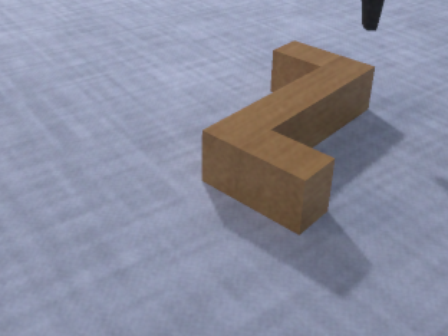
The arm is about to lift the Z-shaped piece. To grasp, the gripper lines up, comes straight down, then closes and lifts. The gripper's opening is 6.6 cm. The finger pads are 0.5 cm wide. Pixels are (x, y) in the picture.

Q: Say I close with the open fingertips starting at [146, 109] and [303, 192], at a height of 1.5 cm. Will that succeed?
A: No
